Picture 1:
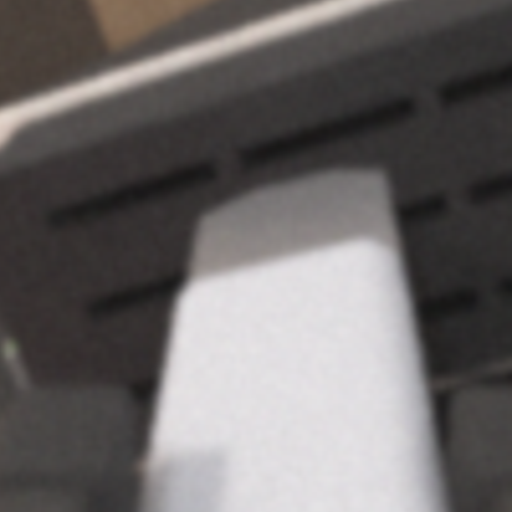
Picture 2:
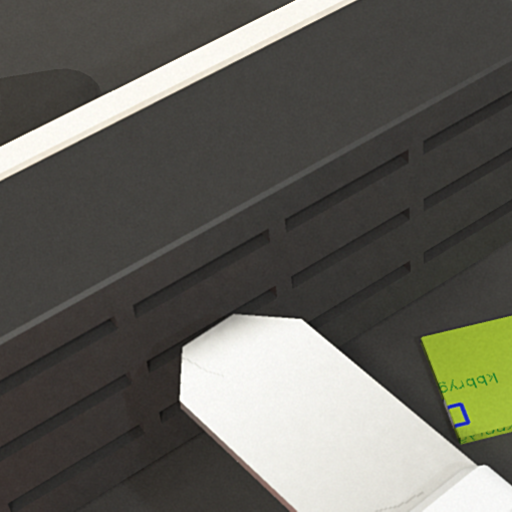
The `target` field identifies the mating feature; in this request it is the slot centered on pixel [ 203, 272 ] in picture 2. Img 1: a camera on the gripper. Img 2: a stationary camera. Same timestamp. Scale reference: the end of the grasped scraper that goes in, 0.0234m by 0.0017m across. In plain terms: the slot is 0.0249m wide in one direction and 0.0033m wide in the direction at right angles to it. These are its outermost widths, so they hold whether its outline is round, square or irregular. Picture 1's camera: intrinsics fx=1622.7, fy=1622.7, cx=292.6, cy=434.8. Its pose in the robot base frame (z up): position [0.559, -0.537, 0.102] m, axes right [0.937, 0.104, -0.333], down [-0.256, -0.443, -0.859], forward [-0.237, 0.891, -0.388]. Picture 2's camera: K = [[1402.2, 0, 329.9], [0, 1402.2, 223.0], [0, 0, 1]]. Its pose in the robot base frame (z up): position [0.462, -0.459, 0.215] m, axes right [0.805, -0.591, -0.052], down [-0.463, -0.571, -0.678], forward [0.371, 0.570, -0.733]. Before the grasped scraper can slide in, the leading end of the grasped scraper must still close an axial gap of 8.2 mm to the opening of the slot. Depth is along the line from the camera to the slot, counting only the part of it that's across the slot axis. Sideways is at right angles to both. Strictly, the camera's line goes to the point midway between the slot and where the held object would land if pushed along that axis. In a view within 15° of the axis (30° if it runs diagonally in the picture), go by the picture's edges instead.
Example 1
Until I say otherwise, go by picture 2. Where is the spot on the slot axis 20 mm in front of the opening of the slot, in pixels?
(277, 353)

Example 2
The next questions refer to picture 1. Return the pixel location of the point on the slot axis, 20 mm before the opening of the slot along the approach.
(311, 180)

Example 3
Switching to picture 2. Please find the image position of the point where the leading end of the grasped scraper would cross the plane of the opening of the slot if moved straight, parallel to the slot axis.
(179, 299)

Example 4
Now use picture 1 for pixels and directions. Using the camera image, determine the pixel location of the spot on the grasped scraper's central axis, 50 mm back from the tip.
(293, 320)

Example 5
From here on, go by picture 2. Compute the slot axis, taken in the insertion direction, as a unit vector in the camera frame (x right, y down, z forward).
[-0.59, -0.57, 0.57]

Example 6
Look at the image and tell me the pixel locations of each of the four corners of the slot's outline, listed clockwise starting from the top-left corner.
(132, 305), (268, 228), (270, 242), (135, 318)

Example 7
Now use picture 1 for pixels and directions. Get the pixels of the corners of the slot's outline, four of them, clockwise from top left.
(233, 151), (412, 94), (419, 117), (242, 173)

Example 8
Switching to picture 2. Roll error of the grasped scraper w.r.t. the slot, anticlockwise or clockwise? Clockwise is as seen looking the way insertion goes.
clockwise

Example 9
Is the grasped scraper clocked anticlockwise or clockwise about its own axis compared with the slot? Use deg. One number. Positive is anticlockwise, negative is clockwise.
-5

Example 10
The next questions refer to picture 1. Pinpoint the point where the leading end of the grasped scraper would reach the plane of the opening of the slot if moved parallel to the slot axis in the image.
(299, 165)

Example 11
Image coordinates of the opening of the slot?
(325, 134)

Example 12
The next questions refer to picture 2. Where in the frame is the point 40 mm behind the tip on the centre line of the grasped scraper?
(393, 496)

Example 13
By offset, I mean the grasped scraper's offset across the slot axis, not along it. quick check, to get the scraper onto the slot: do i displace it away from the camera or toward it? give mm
toward the camera, 1.2 mm

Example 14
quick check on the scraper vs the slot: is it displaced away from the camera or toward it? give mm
away from the camera, 1.2 mm

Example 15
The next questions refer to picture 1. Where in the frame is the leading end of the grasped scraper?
(293, 184)

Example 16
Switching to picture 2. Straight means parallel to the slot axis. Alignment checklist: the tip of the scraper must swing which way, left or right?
right

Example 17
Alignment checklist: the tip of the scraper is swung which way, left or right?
left

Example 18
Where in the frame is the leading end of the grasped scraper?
(208, 332)

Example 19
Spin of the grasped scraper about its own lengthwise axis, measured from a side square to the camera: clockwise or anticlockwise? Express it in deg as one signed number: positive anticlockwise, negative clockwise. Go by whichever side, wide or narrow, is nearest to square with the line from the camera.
-27

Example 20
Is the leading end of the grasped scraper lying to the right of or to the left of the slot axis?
left

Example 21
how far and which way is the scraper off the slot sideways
5.4 mm left

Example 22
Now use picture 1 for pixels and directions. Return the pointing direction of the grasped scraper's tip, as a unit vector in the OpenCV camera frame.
[0.00, -0.41, 0.91]
